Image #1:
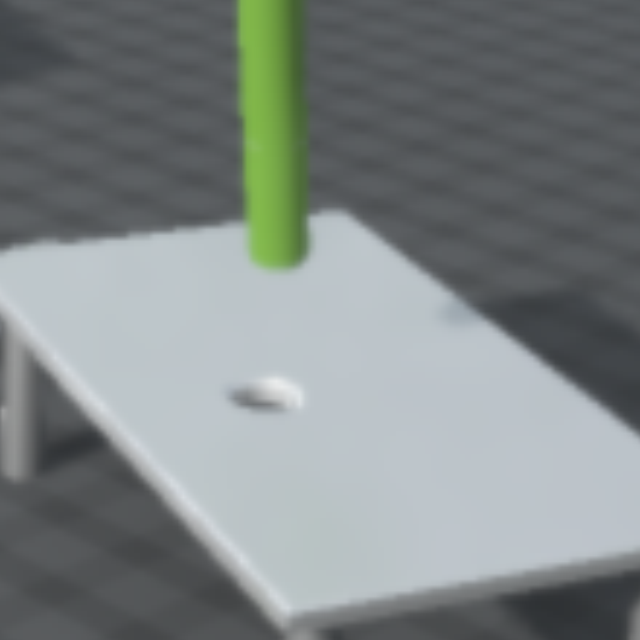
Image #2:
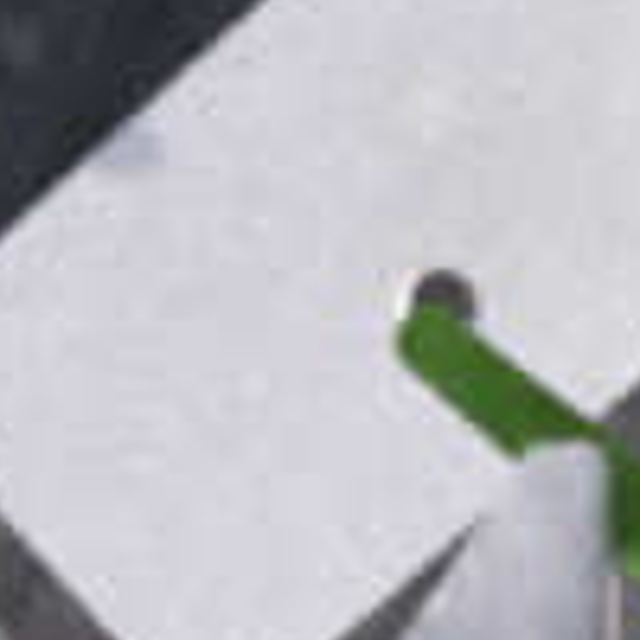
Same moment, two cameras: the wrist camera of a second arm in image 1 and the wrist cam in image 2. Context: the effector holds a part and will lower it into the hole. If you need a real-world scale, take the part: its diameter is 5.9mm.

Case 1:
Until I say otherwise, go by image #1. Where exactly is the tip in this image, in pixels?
x=279, y=251
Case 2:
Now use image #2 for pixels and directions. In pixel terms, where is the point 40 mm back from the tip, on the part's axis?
x=581, y=466
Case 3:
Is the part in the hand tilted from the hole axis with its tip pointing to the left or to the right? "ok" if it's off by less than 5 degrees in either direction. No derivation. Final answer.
left
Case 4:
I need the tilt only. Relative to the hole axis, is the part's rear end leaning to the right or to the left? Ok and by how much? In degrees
right, 19.2 degrees
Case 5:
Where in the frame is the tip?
x=427, y=340
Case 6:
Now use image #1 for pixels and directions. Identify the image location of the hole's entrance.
x=263, y=393
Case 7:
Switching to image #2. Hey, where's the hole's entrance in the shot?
x=439, y=307
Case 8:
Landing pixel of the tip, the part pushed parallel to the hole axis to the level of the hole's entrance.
x=439, y=299
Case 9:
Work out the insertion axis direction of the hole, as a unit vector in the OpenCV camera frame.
[0.11, -0.08, 0.99]
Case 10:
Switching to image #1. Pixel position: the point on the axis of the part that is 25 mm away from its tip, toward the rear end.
x=272, y=38
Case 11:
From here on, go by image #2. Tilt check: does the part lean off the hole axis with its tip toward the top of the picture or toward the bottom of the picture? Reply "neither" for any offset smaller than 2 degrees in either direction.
neither
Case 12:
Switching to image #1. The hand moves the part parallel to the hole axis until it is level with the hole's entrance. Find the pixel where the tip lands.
x=271, y=394
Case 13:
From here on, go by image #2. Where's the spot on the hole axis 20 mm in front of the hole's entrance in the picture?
x=423, y=364
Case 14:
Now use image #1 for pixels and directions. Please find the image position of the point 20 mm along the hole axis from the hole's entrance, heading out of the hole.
x=274, y=201
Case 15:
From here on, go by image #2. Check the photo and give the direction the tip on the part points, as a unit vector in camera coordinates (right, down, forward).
[-0.23, -0.06, 0.97]
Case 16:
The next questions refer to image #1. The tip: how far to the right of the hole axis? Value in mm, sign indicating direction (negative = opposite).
0.7
